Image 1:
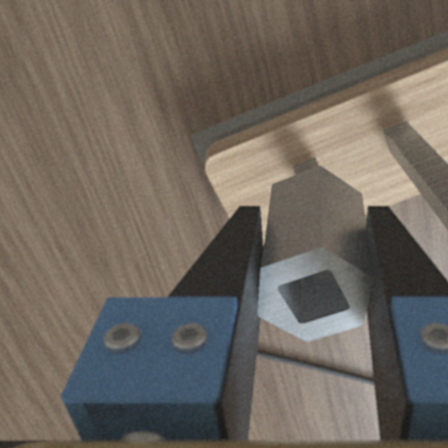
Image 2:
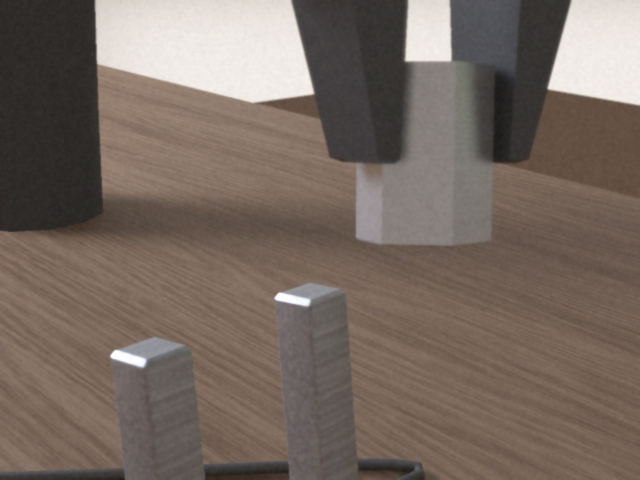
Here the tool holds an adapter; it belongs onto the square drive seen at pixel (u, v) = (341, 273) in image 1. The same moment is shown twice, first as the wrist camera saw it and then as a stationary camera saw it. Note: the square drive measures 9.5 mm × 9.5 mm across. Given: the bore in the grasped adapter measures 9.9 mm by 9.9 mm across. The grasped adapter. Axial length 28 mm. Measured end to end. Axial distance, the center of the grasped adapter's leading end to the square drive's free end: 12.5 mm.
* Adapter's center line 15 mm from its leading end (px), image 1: [314, 252]
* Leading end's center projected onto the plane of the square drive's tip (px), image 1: [307, 186]

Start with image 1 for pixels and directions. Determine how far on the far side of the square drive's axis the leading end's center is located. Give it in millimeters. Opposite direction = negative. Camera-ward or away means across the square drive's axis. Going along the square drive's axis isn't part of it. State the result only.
-27

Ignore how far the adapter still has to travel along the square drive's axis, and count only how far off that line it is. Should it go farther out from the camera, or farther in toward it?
Farther out from the camera, 27 mm.
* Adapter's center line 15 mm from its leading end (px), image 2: [424, 147]
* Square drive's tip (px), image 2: [309, 291]
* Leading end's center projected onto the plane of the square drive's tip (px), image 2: [426, 315]

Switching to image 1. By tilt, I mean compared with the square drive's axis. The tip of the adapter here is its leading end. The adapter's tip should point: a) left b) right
a
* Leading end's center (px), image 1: [314, 210]
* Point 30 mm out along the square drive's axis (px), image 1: [367, 350]
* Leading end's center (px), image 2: [422, 241]

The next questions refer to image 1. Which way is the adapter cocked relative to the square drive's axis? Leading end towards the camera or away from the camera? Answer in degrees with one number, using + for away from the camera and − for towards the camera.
-3

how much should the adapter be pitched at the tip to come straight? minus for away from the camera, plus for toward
-3°

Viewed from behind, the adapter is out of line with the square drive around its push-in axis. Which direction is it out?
Counterclockwise

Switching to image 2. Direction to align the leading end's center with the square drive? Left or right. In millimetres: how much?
20 mm left

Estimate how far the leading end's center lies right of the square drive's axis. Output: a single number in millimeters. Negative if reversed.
20
